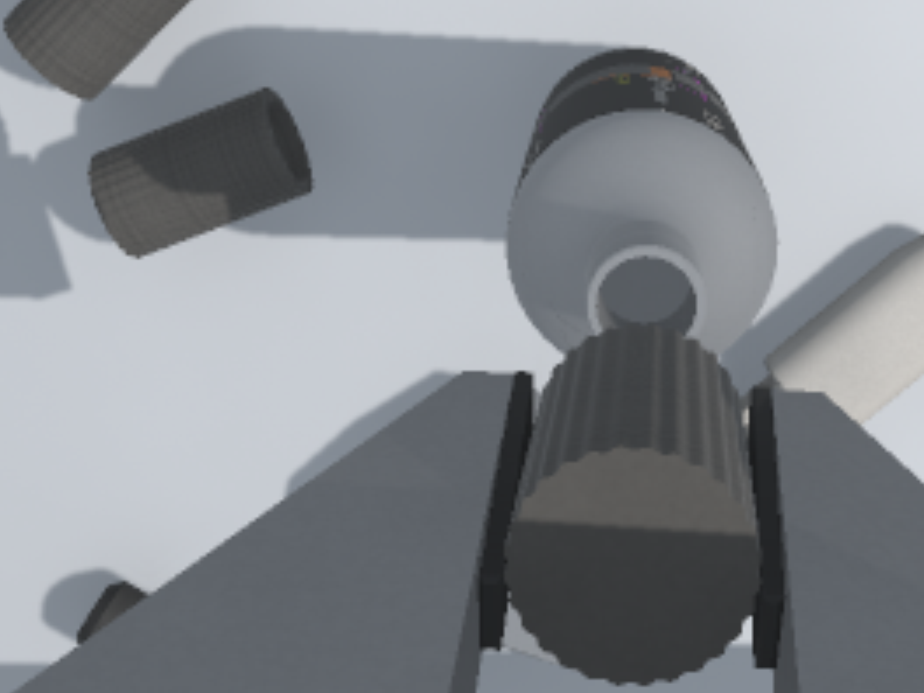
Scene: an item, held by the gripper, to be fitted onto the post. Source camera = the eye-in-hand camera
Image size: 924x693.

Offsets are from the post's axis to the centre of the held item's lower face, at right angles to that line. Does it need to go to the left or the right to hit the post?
right
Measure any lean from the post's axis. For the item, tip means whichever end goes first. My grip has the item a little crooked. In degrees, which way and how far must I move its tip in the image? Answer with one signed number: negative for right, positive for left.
2°
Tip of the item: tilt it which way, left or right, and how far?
2° to the left
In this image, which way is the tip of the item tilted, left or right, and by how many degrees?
Right, 2 degrees
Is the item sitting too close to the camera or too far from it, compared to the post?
Too far
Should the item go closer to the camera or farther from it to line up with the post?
Closer
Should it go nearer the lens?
Yes
